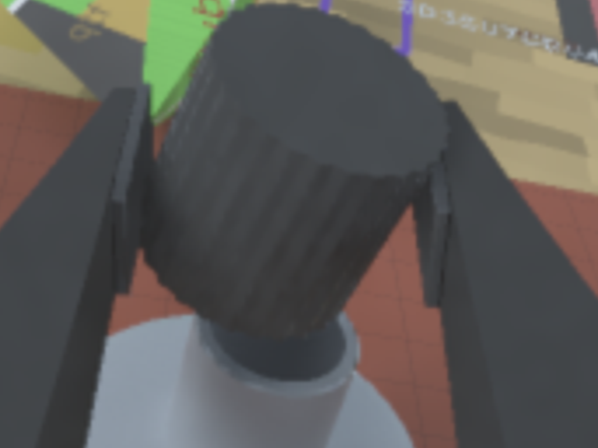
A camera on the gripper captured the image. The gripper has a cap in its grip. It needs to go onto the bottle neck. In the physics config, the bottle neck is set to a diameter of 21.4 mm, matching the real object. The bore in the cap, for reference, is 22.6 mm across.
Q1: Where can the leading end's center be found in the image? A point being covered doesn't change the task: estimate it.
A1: (244, 245)

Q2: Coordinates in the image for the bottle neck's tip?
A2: (278, 329)

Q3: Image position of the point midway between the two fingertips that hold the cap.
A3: (282, 132)

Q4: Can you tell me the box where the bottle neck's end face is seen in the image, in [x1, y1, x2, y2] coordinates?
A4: [198, 273, 357, 391]

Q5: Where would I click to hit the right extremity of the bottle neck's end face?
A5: (356, 354)

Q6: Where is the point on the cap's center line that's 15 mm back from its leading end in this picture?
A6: (291, 157)

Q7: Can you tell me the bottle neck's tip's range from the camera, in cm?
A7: 15.4 cm

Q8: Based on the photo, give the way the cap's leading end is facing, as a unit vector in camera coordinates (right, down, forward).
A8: [-0.36, 0.74, 0.56]

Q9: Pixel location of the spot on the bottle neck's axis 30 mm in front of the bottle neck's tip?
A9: (340, 135)

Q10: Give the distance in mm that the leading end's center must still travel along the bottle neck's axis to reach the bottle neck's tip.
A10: 11 mm

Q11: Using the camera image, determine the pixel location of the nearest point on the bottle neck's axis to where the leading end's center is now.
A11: (299, 264)

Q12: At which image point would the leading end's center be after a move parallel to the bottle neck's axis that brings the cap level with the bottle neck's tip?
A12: (225, 310)

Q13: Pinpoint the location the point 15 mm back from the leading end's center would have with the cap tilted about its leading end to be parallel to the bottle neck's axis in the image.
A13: (272, 145)

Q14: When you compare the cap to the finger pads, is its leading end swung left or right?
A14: left

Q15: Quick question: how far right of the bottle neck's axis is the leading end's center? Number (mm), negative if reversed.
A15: -7

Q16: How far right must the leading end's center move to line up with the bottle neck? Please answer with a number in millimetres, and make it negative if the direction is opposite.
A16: +7

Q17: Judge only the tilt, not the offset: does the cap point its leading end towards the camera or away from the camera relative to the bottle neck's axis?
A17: away

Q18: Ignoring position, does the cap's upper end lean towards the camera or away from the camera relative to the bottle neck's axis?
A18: towards

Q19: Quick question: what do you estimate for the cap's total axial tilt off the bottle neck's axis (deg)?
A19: 10
